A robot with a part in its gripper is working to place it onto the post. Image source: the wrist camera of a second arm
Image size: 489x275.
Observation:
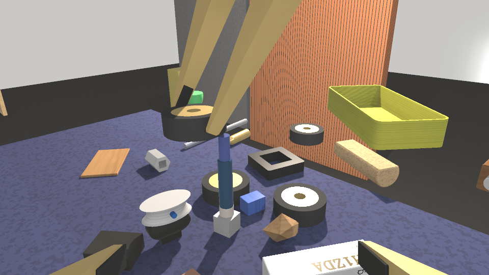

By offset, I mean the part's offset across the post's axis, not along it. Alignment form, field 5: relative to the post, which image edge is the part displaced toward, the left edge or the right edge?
Left edge
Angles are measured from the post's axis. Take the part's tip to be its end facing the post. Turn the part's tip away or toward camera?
away
